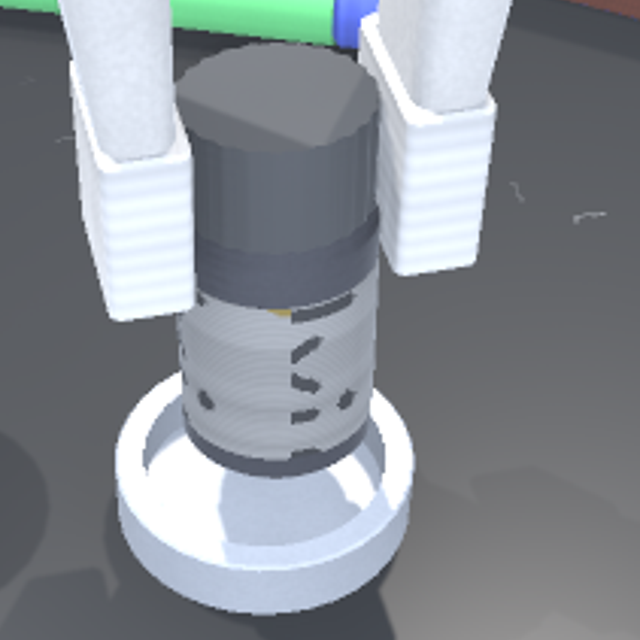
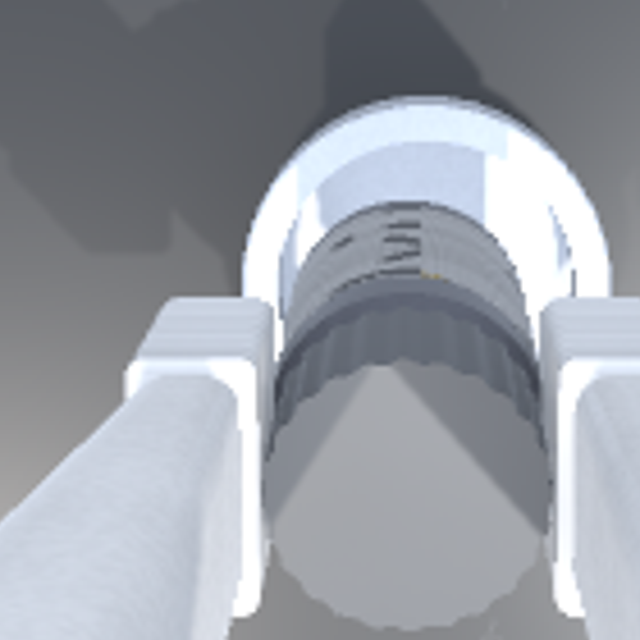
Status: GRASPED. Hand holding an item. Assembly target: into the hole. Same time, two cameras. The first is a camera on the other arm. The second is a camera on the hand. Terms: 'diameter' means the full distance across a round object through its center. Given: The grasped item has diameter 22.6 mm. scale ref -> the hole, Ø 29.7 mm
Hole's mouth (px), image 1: (264, 453)
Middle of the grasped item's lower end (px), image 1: (276, 426)
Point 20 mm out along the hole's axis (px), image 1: (266, 331)
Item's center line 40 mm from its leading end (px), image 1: (275, 134)
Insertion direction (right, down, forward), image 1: [0.03, 0.62, 0.79]
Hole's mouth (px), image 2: (426, 289)
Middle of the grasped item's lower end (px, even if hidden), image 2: (408, 307)
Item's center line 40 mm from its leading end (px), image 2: (407, 473)
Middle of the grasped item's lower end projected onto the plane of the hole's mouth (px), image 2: (408, 299)
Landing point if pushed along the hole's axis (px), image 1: (276, 445)
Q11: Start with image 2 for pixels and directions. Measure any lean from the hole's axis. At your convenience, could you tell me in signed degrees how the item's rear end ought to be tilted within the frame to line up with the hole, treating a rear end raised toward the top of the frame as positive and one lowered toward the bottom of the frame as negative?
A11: +5.0°
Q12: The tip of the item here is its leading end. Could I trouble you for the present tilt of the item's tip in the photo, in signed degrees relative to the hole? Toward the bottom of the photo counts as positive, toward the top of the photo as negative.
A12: -5.0°
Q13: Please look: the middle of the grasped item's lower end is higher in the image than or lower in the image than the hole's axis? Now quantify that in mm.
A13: Lower, 1 mm
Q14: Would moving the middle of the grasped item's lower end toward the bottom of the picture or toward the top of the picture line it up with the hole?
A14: Up
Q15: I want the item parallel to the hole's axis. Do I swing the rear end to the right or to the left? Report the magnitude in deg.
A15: Right, 0.1°
